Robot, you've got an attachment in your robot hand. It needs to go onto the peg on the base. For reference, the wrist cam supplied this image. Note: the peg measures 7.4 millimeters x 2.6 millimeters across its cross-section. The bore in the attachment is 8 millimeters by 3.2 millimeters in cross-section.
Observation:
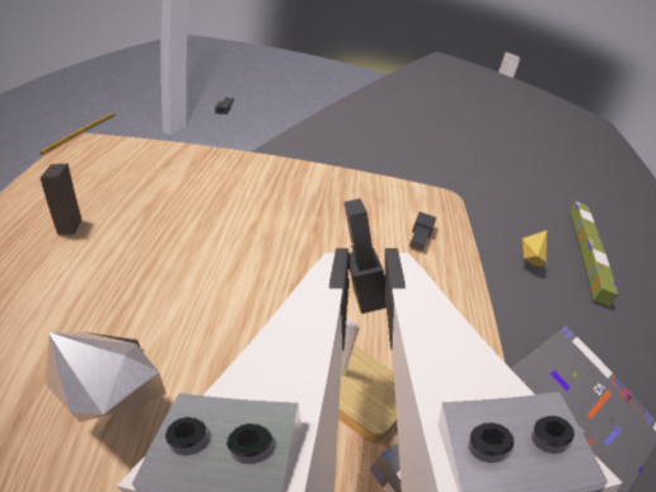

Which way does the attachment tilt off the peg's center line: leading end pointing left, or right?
Right
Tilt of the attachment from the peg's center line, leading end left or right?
Right
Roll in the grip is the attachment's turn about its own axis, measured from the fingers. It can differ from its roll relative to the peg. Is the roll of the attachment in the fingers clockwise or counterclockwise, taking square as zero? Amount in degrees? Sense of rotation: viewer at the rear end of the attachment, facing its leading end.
Counterclockwise, 12°
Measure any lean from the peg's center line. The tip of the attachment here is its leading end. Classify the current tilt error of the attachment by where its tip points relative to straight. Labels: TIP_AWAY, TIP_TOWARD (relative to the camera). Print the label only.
TIP_TOWARD
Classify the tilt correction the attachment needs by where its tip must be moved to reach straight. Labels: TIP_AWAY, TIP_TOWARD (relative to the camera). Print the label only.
TIP_AWAY
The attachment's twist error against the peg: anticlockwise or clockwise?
The twist error is clockwise.
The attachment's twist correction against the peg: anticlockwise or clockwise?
The twist correction is anticlockwise.
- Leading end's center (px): (370, 299)
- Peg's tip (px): (352, 323)
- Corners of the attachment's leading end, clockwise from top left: (353, 290), (379, 284), (389, 308), (361, 315)
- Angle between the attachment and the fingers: 79°
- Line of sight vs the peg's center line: 40°
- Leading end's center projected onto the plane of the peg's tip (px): (360, 330)
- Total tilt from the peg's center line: 20°
